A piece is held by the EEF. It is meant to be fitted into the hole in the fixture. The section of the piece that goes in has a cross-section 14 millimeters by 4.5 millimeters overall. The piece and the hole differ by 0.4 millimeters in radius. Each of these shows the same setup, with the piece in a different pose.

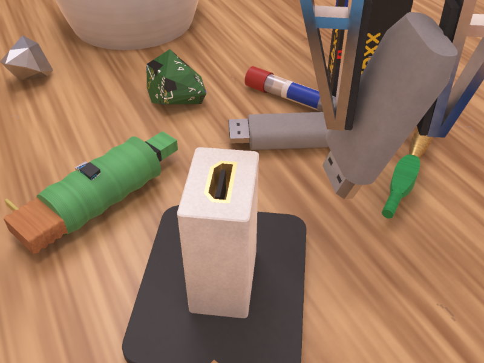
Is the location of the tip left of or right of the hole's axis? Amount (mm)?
Right, 31.8 mm
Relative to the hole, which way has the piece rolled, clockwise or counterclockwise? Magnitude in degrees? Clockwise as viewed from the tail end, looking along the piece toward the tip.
Counterclockwise, 25°
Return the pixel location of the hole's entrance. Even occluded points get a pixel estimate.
(220, 180)
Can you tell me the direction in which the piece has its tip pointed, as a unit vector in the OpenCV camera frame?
[-0.28, 0.62, 0.74]

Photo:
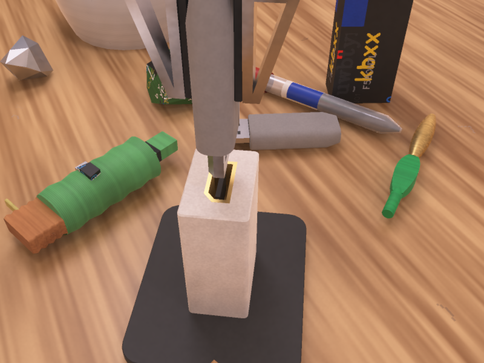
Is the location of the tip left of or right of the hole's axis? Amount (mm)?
0.0 mm
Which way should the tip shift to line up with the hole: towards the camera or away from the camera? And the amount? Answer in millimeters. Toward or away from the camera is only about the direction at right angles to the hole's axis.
0.0 mm
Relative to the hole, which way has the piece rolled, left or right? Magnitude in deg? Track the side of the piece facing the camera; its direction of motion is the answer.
0°
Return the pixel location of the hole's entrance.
(220, 180)
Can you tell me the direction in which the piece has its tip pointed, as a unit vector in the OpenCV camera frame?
[0.01, 0.73, 0.68]

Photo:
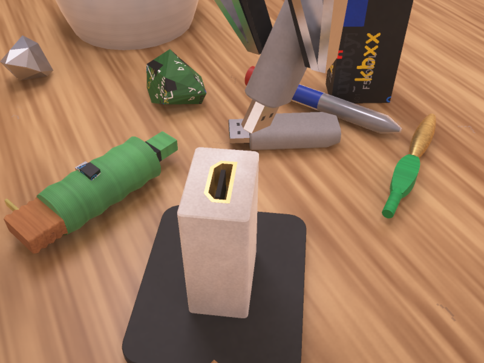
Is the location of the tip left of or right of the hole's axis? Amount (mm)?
Right, 9.6 mm
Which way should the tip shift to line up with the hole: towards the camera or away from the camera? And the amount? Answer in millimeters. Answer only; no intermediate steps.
Towards, 10.7 mm
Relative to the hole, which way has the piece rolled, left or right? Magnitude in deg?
Left, 23°
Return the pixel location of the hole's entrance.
(220, 180)
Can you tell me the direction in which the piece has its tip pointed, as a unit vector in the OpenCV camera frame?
[-0.40, 0.82, 0.41]

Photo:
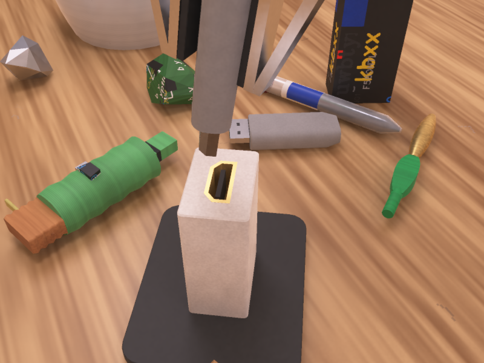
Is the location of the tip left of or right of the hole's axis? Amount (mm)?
Left, 2.9 mm
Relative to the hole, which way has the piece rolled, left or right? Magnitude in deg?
Right, 9°
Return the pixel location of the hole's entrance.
(220, 180)
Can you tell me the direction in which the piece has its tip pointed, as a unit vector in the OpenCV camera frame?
[-0.14, 0.70, 0.70]

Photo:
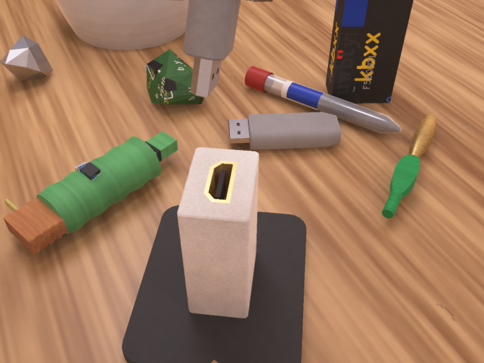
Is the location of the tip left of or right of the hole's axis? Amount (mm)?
Left, 3.2 mm
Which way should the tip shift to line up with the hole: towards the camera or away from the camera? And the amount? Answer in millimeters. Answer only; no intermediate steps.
Away, 0.3 mm
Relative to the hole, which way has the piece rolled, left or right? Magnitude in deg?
Left, 2°
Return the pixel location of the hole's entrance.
(220, 180)
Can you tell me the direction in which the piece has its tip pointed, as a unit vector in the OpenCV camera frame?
[-0.16, 0.90, 0.41]

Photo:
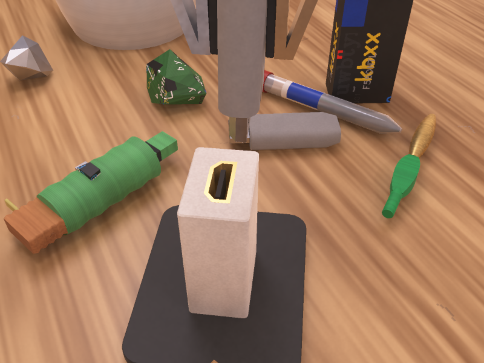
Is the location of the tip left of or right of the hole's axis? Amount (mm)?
Right, 5.7 mm
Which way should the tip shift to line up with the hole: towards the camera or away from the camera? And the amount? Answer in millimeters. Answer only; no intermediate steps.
Away, 0.7 mm
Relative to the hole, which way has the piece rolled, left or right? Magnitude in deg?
0°
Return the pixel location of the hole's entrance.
(220, 180)
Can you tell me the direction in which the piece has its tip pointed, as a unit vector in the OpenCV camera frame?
[-0.02, 0.70, 0.72]

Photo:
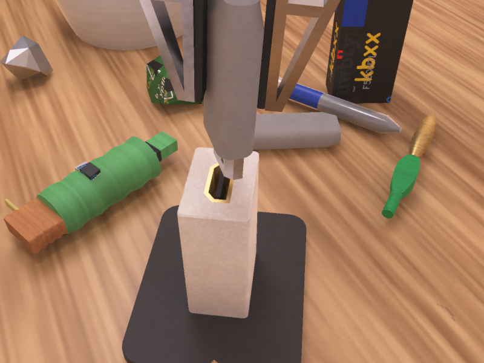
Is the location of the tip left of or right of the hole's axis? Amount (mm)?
Right, 1.8 mm
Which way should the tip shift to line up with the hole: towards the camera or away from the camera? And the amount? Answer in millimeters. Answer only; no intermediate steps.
Towards, 0.4 mm
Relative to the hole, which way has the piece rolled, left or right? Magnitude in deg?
Right, 25°
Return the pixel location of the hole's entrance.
(220, 180)
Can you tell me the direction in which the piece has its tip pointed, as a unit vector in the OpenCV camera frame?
[-0.06, 0.72, 0.70]

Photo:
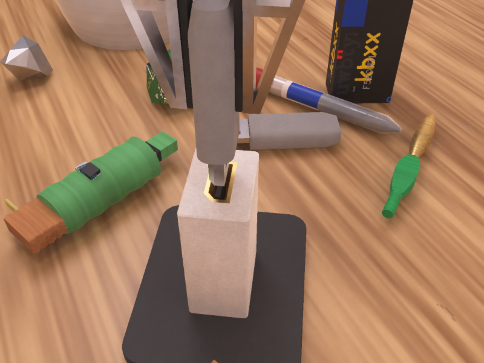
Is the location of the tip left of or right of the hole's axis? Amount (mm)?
0.0 mm
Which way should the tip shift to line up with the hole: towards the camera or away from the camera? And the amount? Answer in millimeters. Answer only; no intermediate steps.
0.0 mm
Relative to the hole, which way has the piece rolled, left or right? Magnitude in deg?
0°
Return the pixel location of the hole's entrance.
(220, 180)
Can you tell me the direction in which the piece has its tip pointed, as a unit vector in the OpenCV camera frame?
[0.00, 0.73, 0.68]
